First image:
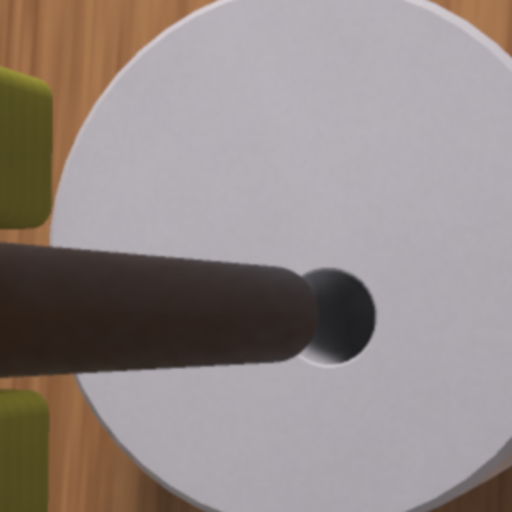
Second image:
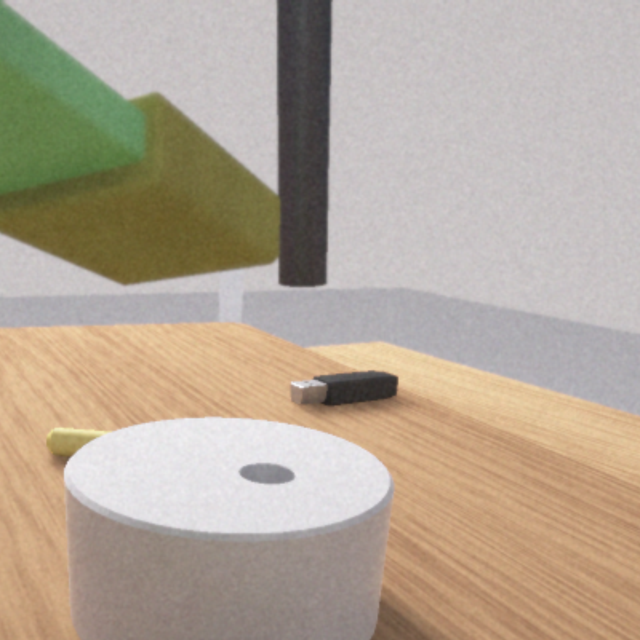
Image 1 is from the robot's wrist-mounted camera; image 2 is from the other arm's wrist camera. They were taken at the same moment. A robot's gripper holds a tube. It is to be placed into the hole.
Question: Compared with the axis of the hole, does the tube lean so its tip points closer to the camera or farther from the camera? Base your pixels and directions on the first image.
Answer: Closer

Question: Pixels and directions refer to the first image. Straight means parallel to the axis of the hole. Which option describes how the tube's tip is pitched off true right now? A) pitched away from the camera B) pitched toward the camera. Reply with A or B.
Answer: B

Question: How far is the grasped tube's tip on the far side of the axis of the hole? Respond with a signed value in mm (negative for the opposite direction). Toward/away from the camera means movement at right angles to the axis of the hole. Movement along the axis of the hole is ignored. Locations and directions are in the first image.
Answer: -5

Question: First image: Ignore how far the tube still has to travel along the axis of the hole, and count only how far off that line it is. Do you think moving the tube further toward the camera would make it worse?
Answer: Yes

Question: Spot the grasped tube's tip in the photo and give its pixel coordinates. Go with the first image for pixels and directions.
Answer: (272, 314)

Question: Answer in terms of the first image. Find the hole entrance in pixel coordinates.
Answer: (328, 317)

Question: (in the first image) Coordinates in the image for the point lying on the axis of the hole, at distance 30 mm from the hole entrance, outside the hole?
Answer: (234, 317)

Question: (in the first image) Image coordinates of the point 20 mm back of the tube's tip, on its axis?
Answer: (166, 312)

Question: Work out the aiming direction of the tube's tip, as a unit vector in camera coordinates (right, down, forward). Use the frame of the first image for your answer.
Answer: [0.52, 0.04, 0.86]

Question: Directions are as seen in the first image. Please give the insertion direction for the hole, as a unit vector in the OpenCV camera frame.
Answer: [0.45, 0.03, 0.89]

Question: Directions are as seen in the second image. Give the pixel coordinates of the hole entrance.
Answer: (267, 473)

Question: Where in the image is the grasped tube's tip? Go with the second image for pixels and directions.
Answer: (302, 283)

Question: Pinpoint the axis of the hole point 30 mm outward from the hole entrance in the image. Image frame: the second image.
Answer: (278, 307)

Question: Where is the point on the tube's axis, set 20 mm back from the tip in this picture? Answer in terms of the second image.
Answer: (303, 154)

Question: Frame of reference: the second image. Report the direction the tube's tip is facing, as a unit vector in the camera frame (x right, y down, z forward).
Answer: [0.01, 0.92, 0.40]

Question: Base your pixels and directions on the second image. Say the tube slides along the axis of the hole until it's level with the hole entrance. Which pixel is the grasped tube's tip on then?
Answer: (288, 469)

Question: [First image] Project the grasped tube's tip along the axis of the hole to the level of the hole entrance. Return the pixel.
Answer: (372, 315)

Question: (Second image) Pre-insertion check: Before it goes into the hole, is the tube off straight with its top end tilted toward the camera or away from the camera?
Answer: Its top end is tilted 2.4° toward the camera.

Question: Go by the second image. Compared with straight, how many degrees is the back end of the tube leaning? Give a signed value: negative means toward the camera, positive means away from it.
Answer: -2.4°

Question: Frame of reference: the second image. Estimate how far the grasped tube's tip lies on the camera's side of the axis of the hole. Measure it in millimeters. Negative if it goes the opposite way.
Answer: -3
